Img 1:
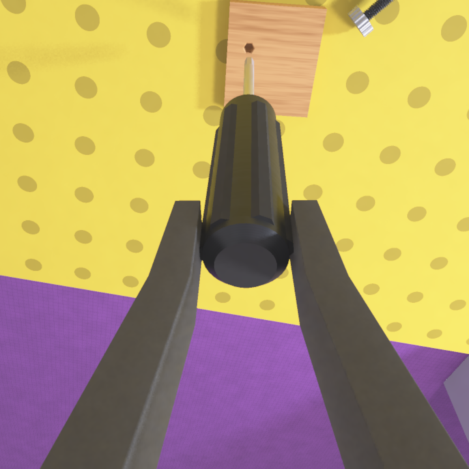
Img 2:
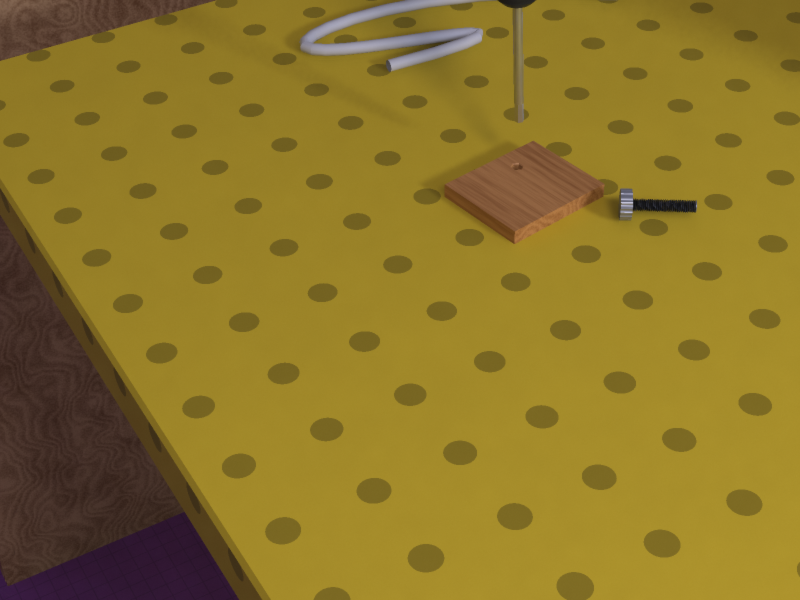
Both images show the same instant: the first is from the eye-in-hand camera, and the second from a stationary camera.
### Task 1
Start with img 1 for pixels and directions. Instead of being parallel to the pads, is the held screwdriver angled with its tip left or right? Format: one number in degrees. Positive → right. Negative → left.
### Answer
+2
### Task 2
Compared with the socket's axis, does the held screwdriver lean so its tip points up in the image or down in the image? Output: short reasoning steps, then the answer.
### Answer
Tip at (249, 61)
50 mm back along its center line: (248, 104)
If it were straight, that would be at (251, 99)
The difference has a component of 5.1 px down in the image
At about 2.57 px/mm, that's 5.1 / 2.57 = 2.0 mm
Its rear end leans asin(2.0 / 50) = 2° that way, so its tip points up in the image
So: up
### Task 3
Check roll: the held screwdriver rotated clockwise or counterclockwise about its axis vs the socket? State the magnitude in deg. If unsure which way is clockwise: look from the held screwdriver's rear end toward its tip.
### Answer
Can't tell exactly from this view: probably between 18° clockwise and 10° counterclockwise. I'd look again from closer, or from another side.
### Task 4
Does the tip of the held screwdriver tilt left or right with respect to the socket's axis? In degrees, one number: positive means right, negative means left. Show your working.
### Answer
Tip at (249, 61)
50 mm back along its center line: (248, 104)
If it were straight, that would be at (251, 99)
The difference has a component of 2.7 px left
At about 2.63 px/mm, that's 2.7 / 2.63 = 1.0 mm
Its rear end leans asin(1.0 / 50) = 1° that way, so its tip points right
So: +1
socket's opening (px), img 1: (248, 48)
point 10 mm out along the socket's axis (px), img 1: (249, 53)
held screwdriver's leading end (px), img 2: (519, 120)
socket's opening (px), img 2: (517, 166)
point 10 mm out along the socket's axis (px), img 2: (517, 148)
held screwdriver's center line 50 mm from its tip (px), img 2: (517, 24)
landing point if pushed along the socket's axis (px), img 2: (517, 165)
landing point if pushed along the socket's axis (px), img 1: (248, 47)
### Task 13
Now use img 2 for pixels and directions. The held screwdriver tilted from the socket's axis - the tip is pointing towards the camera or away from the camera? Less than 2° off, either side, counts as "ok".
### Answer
ok
